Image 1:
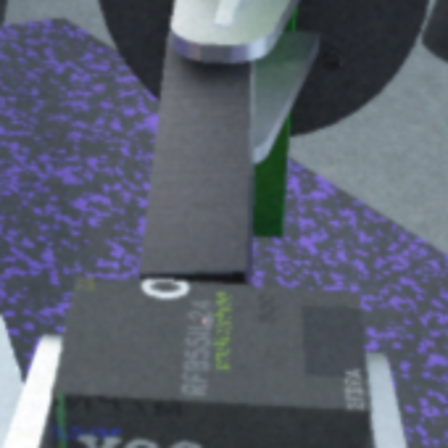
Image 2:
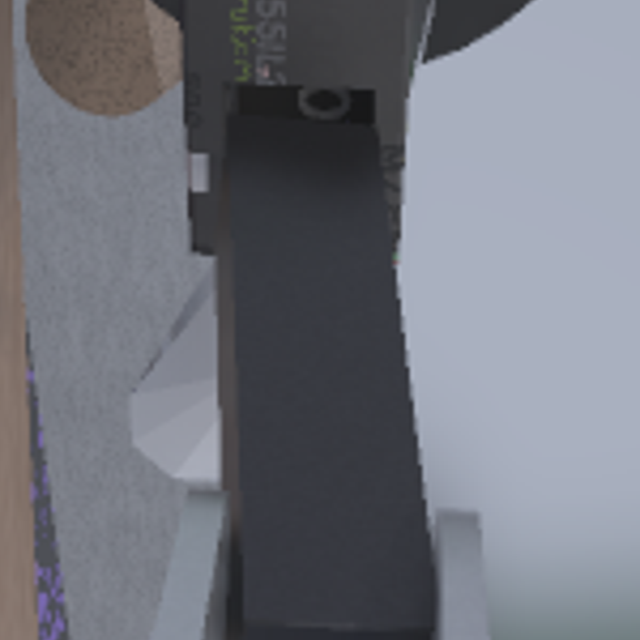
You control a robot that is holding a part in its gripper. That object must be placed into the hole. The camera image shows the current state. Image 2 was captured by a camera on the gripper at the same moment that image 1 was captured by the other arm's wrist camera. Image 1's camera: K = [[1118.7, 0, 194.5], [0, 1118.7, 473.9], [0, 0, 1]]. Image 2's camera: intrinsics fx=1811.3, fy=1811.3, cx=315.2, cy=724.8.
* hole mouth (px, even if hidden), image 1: (179, 348)
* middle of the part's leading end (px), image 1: (196, 313)
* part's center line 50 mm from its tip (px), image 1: (208, 133)
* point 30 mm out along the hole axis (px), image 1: (189, 241)
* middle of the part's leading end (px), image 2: (294, 183)
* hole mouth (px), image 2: (298, 153)
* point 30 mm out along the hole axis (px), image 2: (279, 318)
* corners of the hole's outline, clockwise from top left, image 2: (223, 83), (373, 90), (368, 219), (227, 212)
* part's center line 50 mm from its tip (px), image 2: (317, 499)
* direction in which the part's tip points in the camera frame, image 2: [-0.05, -0.77, 0.64]
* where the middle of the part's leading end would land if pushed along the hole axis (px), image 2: (299, 136)
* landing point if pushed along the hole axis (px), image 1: (193, 348)

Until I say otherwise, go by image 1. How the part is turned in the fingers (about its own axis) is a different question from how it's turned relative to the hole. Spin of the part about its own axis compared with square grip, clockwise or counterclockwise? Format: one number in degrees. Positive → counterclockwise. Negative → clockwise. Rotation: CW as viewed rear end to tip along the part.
-4

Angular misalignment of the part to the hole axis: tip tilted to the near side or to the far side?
far side

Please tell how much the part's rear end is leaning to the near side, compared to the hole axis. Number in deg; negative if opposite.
+6

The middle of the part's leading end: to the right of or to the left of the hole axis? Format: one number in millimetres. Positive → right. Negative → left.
+2

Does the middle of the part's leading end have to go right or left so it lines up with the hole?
left

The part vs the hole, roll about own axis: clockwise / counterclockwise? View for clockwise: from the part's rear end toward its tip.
clockwise
